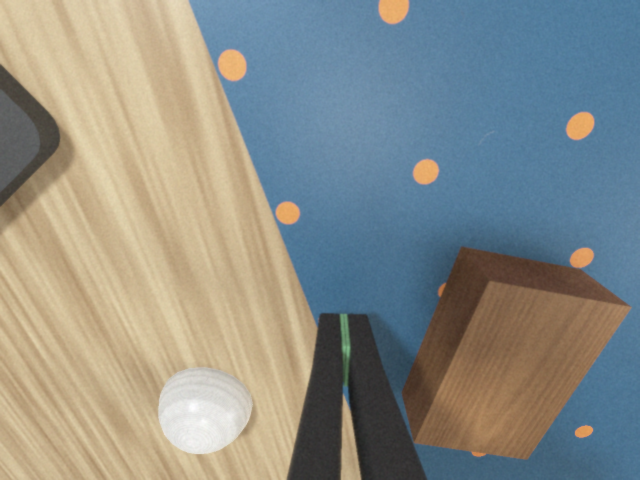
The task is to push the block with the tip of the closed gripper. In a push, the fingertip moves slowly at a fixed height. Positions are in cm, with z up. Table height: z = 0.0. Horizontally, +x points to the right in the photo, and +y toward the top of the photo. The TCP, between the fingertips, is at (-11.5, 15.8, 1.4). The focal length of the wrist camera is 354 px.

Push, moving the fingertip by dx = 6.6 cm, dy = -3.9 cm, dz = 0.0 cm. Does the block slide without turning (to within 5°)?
No.
